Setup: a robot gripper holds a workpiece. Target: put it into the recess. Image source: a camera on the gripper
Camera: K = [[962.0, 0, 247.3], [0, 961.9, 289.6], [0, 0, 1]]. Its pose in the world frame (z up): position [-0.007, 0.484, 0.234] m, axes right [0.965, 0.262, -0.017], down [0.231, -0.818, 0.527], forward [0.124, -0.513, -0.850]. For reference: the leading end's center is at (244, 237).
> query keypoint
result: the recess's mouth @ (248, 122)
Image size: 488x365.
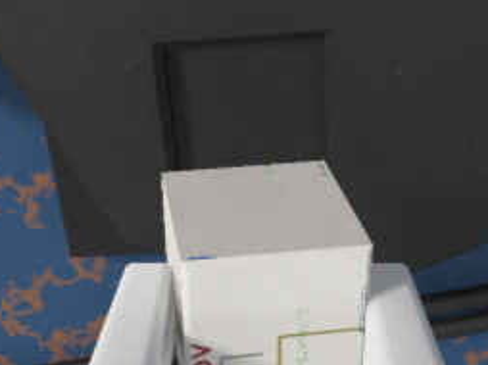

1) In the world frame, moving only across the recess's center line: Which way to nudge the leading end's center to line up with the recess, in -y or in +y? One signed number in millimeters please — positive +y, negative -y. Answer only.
+6

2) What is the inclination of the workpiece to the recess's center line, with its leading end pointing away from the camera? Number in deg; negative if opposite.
+1
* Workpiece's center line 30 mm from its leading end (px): (274, 327)

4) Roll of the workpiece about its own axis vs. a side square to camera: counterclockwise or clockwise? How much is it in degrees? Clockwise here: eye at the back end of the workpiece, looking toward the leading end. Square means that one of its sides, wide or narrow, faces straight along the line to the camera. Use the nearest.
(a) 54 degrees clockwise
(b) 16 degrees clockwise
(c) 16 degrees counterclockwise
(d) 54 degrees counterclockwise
b
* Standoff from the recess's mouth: 38 mm

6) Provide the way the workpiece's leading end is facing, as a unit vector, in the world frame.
[-0.17, -0.06, -0.98]

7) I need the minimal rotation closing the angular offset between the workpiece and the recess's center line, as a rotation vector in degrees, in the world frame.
[4, -10, 0]
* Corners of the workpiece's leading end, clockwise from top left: (166, 175), (317, 163), (314, 293), (174, 306)

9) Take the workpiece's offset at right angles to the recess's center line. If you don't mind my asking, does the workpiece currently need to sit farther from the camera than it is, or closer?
closer

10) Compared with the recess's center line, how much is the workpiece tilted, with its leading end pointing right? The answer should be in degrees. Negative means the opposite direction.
-10

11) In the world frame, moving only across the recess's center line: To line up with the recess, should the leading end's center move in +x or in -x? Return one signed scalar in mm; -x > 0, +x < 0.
+2
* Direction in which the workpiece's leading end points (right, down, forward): [-0.16, -0.51, 0.85]
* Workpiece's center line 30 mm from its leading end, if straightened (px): (240, 331)

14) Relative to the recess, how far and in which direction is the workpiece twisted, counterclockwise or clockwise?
It's twisted 4° clockwise.

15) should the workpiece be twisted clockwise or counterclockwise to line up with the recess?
counterclockwise
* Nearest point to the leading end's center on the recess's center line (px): (244, 203)
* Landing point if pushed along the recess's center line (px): (247, 152)
